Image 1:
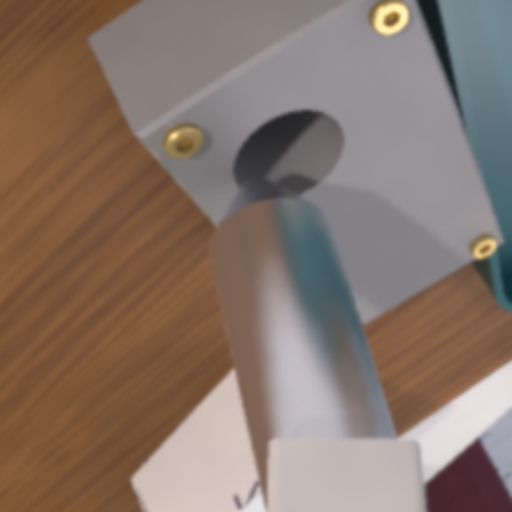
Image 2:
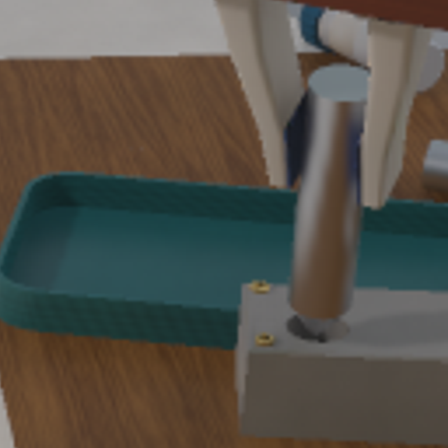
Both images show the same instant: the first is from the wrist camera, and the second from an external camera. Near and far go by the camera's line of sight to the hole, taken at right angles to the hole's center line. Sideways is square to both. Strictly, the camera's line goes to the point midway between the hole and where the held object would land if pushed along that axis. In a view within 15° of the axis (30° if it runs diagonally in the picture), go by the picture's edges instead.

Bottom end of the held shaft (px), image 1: [255, 186]
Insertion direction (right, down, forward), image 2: [-0.03, 0.84, 0.54]
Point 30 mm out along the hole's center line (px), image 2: [327, 242]

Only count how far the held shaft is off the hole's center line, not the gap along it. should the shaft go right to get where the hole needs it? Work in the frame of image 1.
yes

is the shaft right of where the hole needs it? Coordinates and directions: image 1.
no
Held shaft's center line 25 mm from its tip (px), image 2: [323, 266]
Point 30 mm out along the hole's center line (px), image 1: [365, 279]
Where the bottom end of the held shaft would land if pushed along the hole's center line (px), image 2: [315, 337]
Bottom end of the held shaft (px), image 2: [316, 330]
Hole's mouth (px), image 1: [289, 157]
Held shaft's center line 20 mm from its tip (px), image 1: [280, 277]

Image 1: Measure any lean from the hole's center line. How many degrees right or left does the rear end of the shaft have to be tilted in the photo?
11° right.

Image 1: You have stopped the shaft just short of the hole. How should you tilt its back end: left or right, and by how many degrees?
Right, 11°
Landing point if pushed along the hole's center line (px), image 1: [250, 176]
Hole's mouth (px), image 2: [317, 327]
